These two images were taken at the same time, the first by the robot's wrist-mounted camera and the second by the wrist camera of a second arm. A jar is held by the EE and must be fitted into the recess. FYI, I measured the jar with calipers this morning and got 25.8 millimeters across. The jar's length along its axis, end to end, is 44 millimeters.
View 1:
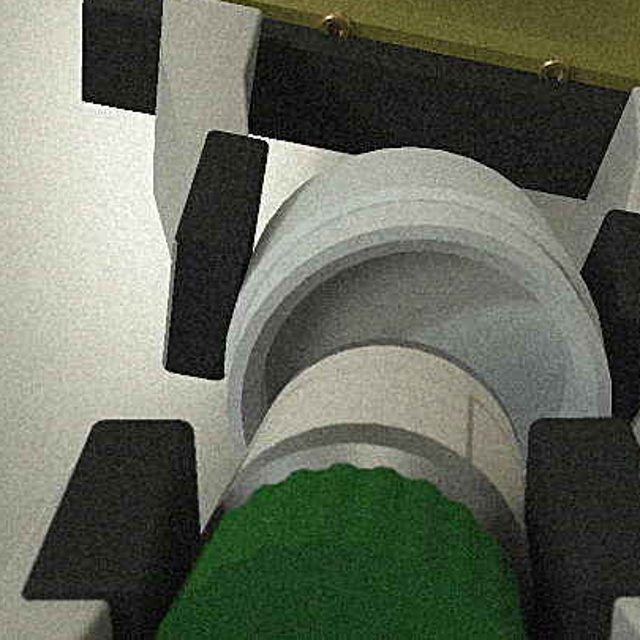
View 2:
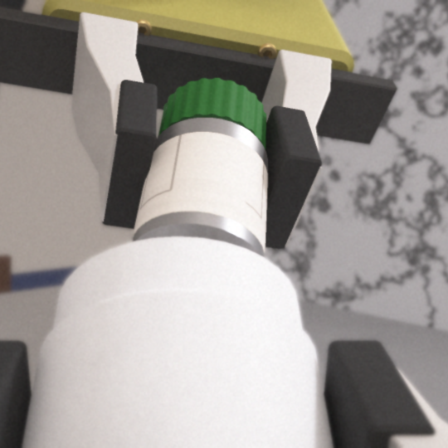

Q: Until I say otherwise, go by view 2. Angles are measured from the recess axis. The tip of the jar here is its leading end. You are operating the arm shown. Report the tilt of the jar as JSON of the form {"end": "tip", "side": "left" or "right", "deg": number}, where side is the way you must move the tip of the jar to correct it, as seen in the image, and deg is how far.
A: {"end": "tip", "side": "right", "deg": 7}

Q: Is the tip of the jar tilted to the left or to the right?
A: The tip is tilted to the left.

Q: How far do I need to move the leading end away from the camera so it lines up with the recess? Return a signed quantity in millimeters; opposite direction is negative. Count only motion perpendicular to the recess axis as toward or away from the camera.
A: -1.3

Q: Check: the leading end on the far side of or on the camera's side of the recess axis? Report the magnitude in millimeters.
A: Far side, 1.3 mm

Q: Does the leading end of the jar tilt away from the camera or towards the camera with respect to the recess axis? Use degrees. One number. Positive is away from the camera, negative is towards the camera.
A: +4

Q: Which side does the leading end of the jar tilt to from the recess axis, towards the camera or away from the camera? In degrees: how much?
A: Away, 4 degrees

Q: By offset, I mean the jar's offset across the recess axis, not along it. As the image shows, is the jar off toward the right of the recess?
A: Yes

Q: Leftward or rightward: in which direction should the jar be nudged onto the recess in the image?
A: Leftward

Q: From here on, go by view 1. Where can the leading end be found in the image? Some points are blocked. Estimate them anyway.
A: [390, 457]

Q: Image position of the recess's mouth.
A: [419, 410]

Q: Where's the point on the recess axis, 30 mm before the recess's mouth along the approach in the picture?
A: [438, 561]

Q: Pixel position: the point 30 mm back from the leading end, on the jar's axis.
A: [358, 609]

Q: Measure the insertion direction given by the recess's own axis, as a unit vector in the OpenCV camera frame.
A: [-0.01, -0.25, 0.97]

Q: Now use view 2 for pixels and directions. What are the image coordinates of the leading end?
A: [194, 275]

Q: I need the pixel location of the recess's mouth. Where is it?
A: [177, 316]

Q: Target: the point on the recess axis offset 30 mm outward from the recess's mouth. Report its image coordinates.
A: [177, 196]

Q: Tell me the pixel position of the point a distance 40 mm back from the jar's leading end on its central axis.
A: [212, 132]

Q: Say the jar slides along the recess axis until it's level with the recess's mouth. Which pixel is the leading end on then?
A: [195, 320]

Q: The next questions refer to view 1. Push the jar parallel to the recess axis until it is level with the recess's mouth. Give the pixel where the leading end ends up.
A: [388, 415]
